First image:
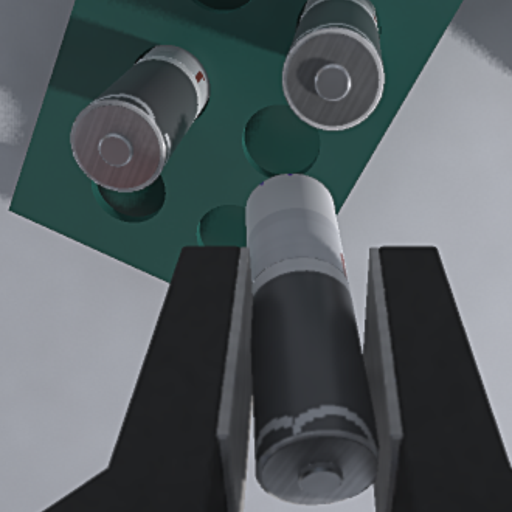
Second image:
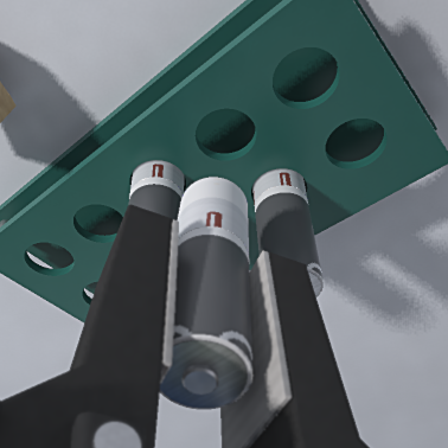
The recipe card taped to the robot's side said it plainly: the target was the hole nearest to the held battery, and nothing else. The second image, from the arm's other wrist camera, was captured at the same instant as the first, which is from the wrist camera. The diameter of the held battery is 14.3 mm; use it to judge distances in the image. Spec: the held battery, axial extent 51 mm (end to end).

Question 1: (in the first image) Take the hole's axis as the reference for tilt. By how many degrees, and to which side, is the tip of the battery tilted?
11° to the left
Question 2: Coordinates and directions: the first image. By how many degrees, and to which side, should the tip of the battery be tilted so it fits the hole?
11° to the right
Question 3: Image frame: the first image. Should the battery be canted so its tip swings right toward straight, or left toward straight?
Right
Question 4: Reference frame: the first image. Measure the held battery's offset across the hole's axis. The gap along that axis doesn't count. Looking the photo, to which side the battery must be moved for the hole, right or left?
Left
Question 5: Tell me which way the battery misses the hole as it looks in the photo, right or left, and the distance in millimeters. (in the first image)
Right, 4.2 millimeters
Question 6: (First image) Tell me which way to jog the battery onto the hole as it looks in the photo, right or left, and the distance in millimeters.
Left, 4.2 millimeters
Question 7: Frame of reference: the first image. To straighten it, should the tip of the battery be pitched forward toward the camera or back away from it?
The tip should be pitched back away from the camera.
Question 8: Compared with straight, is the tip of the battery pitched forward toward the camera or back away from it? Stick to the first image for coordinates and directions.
The tip is pitched forward toward the camera.
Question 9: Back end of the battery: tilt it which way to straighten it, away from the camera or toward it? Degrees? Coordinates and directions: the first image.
Toward the camera, 10°
